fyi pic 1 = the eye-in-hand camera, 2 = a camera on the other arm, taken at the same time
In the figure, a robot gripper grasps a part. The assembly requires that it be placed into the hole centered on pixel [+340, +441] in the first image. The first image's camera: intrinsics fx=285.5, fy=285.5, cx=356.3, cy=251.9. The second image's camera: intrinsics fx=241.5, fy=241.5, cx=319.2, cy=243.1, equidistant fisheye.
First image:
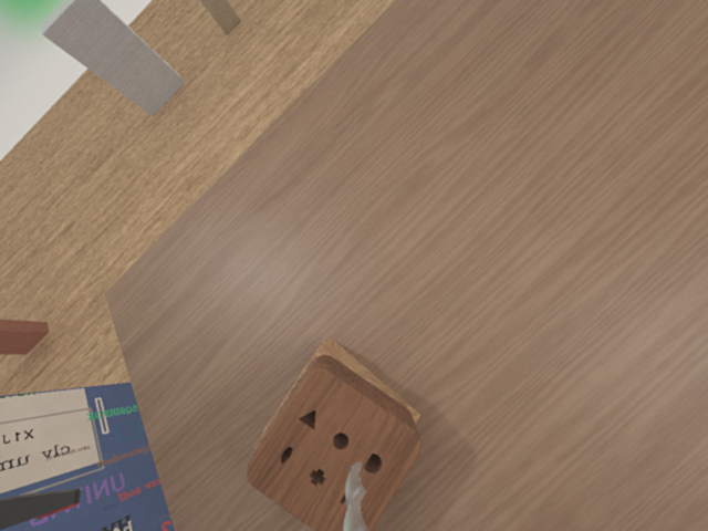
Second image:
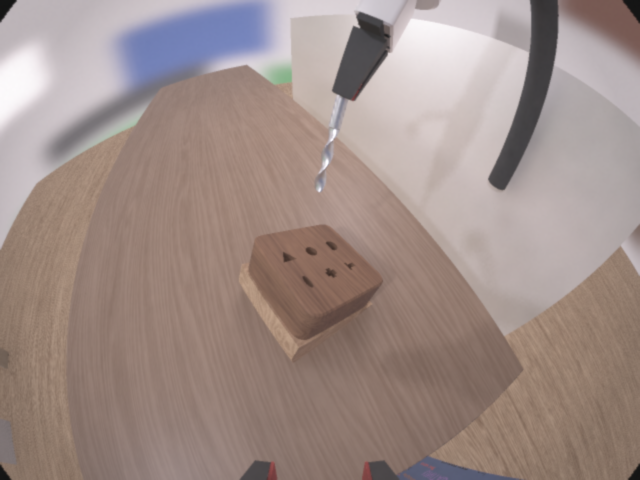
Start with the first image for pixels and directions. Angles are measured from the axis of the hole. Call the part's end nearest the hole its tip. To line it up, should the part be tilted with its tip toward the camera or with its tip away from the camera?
Tilt it 6° with its tip toward the camera.
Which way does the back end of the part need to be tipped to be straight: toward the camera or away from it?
The back end needs to be tipped away from the camera.
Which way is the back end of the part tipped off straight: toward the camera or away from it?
The back end is tipped toward the camera.
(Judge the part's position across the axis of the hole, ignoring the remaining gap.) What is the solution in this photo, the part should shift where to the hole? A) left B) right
A
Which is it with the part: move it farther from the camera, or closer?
Move it farther from the camera, 17.9 mm.
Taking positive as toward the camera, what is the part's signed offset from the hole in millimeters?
+17.9 mm
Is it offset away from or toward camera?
Toward
